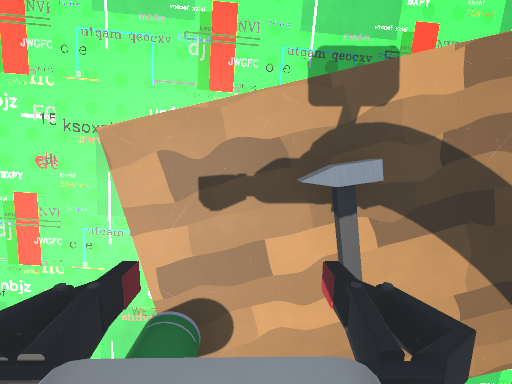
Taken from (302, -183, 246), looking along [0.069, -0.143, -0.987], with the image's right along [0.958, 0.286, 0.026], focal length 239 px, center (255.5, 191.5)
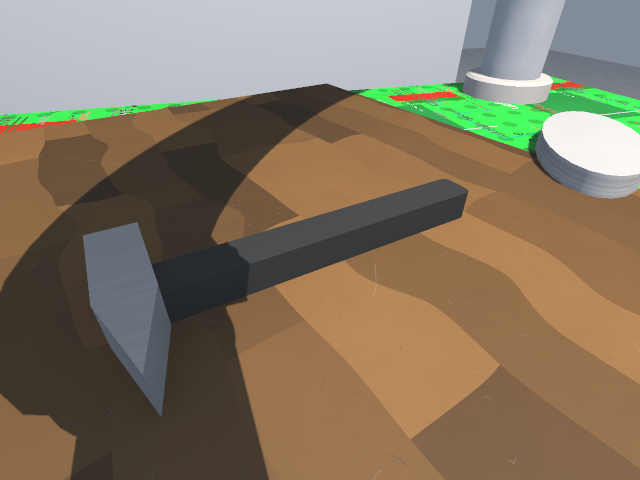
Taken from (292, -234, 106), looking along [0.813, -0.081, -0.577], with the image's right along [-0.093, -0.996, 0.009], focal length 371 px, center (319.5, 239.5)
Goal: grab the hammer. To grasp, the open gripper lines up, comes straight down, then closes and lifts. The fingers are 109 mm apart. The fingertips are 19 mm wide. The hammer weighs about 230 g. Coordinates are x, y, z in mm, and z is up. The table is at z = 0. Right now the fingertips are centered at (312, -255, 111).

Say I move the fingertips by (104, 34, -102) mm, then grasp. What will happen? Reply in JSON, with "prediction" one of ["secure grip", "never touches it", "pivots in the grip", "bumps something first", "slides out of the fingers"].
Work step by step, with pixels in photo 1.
Open fingertips: (292, 222) and (397, 222)
Their height above the table: 9 mm
Way in: clear.
The fingers overlap it by 6 mm from their tips.
Width at the pads: 20 mm
Once gripped, the pads press on it head-on.
Weight: about 230 g
Center of mass: (345, 183), 40 mm horizontally from the middle of where it's gripped
The pads can hold that.
Answer: {"prediction": "secure grip"}

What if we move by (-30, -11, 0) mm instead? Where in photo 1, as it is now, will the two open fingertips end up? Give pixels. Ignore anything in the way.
(85, 279) and (269, 279)

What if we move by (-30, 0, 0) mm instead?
(89, 262) and (274, 262)
